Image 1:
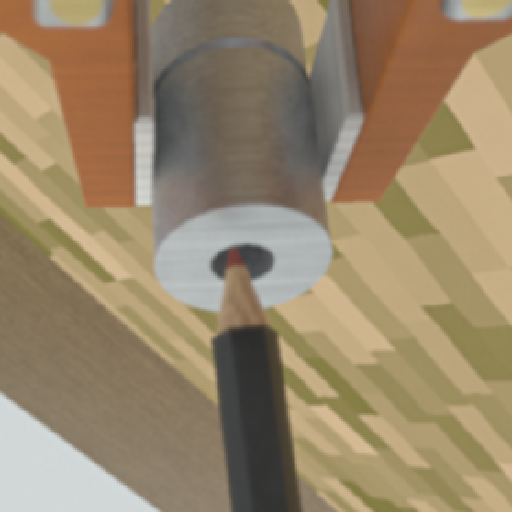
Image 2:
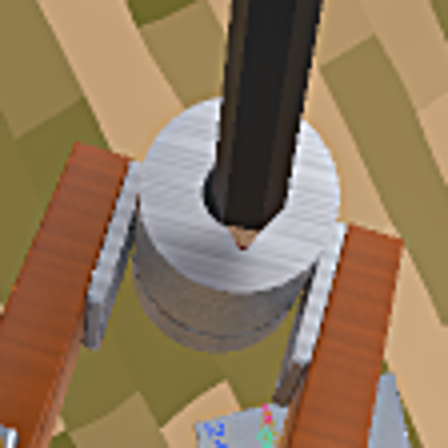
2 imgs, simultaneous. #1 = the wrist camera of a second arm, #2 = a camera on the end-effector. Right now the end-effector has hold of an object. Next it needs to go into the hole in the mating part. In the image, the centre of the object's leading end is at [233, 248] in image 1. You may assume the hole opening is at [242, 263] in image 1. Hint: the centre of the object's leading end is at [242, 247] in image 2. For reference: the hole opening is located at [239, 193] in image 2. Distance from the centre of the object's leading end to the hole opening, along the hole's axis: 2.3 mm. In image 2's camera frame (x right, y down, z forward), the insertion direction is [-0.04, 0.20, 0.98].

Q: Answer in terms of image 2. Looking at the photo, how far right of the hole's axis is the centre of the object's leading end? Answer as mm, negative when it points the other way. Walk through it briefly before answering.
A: Leading end at [242, 247], hole at [239, 193]
Gap along the axis ≈ 2.3 mm
Pushed straight in, it lands at [240, 252]
Its miss has a component of 0.5 px right
Scale that way ≈ 9.42 px/mm
Offset = 0.5 / 9.42 = 0.1 mm
=> 0.1
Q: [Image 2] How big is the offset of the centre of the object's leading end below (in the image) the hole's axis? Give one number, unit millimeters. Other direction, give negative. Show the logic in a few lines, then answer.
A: Leading end at [242, 247], hole at [239, 193]
Gap along the axis ≈ 2.3 mm
Pushed straight in, it lands at [240, 252]
Its miss has a component of 59.1 px down in the image
Scale that way ≈ 9.26 px/mm
Offset = 59.1 / 9.26 = 6.4 mm
=> 6.4
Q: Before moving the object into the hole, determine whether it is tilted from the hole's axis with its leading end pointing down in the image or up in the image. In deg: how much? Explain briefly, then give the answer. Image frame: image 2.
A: Leading end at [242, 247]
30 mm back along its center line: [263, 95]
If it were straight, that would be at [269, 168]
The difference has a component of 76.4 px up in the image
At about 10.96 px/mm, that's 76.4 / 10.96 = 7.0 mm
Its back end leans asin(7.0 / 30) = 13° that way, so its leading end points down in the image
=> down, 13 degrees
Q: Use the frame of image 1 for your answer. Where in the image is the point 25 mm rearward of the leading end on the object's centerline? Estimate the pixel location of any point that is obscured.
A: [260, 464]
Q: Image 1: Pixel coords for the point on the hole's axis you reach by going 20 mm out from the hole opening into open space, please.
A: [254, 411]
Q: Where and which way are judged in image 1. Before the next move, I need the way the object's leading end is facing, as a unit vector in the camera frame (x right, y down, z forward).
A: [-0.10, -0.98, 0.20]
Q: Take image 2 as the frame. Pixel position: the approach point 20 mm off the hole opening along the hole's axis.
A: [255, 138]
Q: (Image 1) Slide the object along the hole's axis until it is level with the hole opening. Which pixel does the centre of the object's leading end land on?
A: [231, 231]
